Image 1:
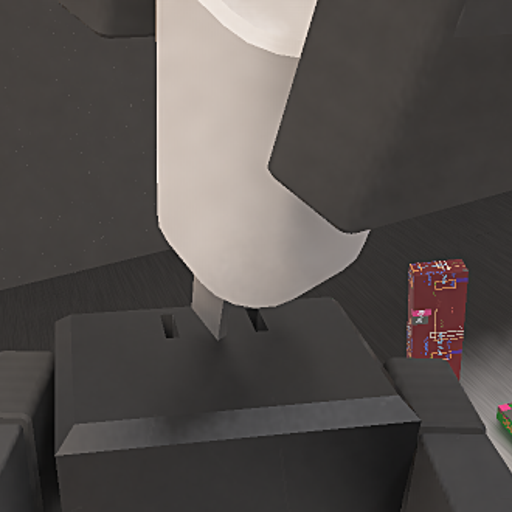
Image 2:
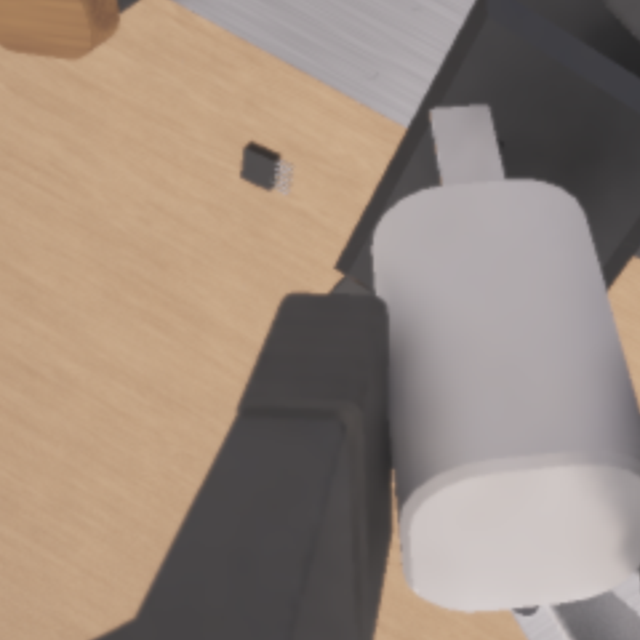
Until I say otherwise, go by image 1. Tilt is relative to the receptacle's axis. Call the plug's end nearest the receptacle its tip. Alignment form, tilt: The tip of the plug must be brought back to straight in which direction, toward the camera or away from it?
The tip must be brought back 29° toward the camera.

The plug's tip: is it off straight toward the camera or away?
Away, by 29°.

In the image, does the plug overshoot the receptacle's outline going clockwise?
No.

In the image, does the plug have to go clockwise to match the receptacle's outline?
Yes.

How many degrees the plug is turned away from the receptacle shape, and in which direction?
26° counterclockwise

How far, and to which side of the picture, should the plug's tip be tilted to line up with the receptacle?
4° to the right

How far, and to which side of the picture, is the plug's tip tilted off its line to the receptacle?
4° to the left

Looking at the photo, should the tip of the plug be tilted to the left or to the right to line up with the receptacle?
To the right.

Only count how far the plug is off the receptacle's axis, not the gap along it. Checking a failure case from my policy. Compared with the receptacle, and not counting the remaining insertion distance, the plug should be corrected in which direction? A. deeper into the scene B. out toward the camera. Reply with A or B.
B

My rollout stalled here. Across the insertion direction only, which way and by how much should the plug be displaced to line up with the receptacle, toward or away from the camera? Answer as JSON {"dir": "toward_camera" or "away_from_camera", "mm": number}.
{"dir": "toward_camera", "mm": 1.2}

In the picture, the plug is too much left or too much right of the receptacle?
Too much right

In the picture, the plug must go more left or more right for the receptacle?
More left

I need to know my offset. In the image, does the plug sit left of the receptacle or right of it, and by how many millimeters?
Right of it, 4.4 mm
